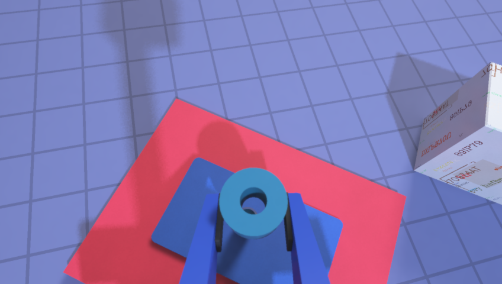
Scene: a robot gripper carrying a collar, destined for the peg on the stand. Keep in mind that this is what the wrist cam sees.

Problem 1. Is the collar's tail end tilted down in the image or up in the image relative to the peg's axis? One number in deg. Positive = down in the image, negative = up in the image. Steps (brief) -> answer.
Bottom at (253,209)
10 mm back along its center line: (253,205)
If it were straight, that would be at (255,202)
The difference has a component of 2.3 px down in the image
At about 2.72 px/mm, that's 2.3 / 2.72 = 0.8 mm
Its tail end leans asin(0.8 / 10) = 5° that way, so its bottom points up in the image
Answer: 5

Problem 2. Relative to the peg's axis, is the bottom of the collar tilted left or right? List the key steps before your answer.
Bottom at (253,209)
10 mm back along its center line: (253,205)
If it were straight, that would be at (255,202)
The difference has a component of 2.3 px left
At about 2.74 px/mm, that's 2.3 / 2.74 = 0.8 mm
Its tail end leans asin(0.8 / 10) = 5° that way, so its bottom points right
Answer: Right

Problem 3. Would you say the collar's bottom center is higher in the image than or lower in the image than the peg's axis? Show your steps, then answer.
Bottom at (253,209), peg at (247,216)
Gap along the axis ≈ 3.8 mm
Pushed straight on, it lands at (252,211)
Its miss has a component of 5.8 px up in the image
Scale that way ≈ 2.49 px/mm
Offset = 5.8 / 2.49 = 2.3 mm
Answer: Higher

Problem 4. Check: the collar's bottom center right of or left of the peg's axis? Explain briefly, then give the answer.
Bottom at (253,209), peg at (247,216)
Gap along the axis ≈ 3.8 mm
Pushed straight on, it lands at (252,211)
Its miss has a component of 5.2 px right
Scale that way ≈ 2.48 px/mm
Offset = 5.2 / 2.48 = 2.1 mm
Answer: Right

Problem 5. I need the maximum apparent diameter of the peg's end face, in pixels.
17 px

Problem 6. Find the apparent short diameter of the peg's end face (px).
16 px

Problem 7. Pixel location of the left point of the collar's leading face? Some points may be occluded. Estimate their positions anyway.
(224,208)

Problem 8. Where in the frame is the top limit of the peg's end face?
(247,208)

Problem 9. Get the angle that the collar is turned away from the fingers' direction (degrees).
61 degrees

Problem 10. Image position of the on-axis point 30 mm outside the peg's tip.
(253,197)

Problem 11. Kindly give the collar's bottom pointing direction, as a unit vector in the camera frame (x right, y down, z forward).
[0.01, 0.34, 0.94]

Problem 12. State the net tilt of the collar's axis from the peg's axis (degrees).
7 degrees
